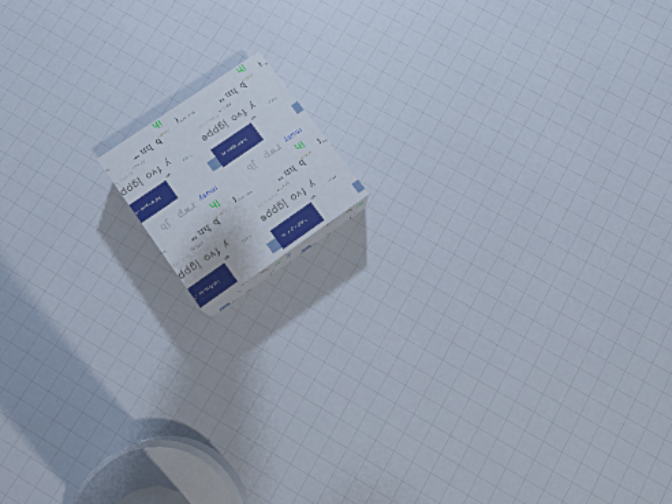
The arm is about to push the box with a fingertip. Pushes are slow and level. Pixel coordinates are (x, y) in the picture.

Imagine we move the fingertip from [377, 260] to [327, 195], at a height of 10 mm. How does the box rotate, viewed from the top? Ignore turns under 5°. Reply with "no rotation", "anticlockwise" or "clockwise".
anticlockwise

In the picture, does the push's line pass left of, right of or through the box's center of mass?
Right of it

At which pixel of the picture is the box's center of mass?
[235, 184]

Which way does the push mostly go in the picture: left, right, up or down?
up
